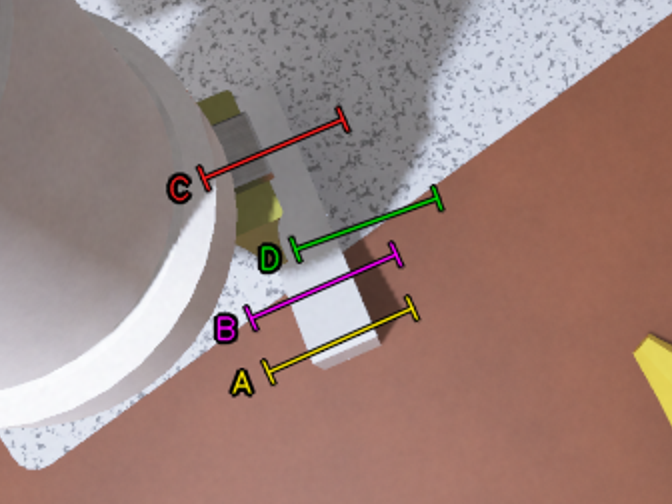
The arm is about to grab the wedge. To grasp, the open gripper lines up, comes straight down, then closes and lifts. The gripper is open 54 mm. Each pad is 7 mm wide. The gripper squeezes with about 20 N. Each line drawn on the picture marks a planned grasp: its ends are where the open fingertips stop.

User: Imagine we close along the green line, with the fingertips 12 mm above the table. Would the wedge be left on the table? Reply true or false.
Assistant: true
